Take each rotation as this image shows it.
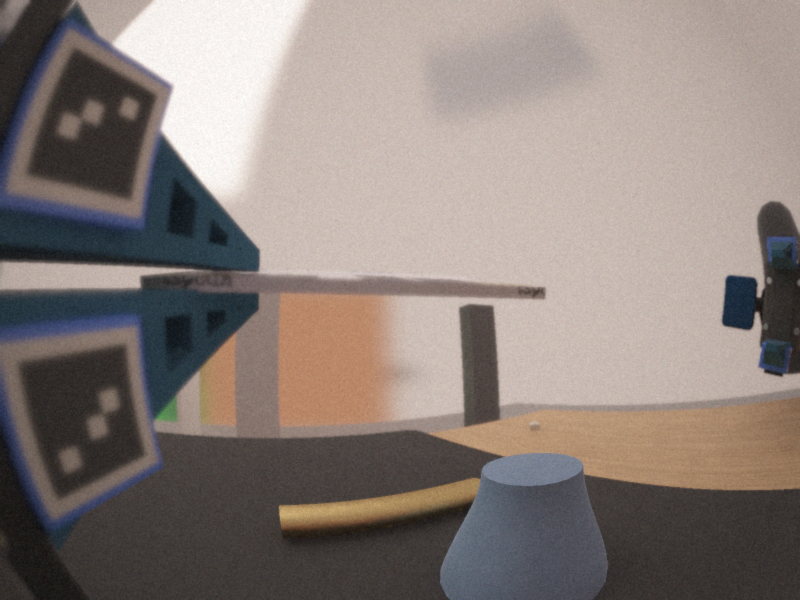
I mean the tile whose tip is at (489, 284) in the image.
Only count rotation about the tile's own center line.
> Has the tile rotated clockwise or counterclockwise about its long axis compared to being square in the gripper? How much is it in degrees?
Clockwise, 4.5 degrees

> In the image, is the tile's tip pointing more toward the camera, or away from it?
Away
